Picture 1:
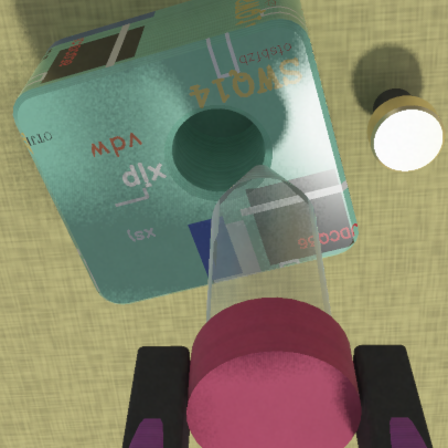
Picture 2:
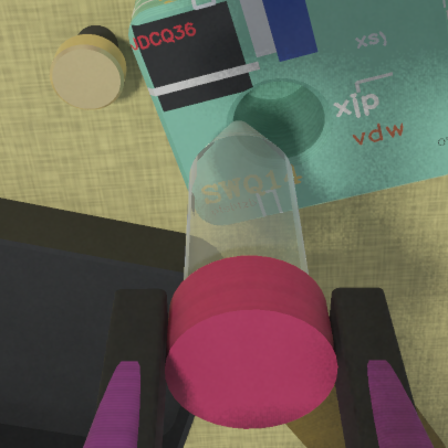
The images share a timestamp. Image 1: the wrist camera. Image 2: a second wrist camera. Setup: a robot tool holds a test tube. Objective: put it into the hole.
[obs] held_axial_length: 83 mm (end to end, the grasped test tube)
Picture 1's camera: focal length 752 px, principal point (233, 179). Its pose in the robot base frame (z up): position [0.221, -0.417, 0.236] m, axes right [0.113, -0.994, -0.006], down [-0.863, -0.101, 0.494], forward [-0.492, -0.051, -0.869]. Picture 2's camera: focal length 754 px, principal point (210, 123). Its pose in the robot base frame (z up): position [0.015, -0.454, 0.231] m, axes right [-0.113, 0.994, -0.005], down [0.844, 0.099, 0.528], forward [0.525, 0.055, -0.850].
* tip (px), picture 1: (261, 175)
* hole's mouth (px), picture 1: (218, 154)
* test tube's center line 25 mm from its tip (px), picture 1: (264, 227)
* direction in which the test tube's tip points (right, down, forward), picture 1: [0.01, -0.51, 0.86]
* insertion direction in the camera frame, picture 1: [0.01, -0.49, 0.87]
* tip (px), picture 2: (238, 130)
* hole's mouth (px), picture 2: (279, 125)
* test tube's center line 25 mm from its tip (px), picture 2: (241, 183)
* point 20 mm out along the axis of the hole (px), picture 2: (284, 166)
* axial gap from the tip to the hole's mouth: 7 mm
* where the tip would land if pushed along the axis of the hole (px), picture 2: (237, 117)
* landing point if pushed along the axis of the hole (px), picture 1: (260, 162)
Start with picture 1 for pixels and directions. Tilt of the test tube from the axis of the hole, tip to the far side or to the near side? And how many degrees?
1° to the near side
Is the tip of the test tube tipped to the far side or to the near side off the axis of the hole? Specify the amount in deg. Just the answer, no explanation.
1° to the near side
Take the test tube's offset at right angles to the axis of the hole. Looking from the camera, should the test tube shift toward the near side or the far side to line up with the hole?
Near side
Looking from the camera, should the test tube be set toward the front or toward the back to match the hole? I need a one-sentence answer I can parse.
It should be set toward the front.
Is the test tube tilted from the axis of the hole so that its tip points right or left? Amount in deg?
0°
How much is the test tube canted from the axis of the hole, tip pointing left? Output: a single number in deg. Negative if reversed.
0
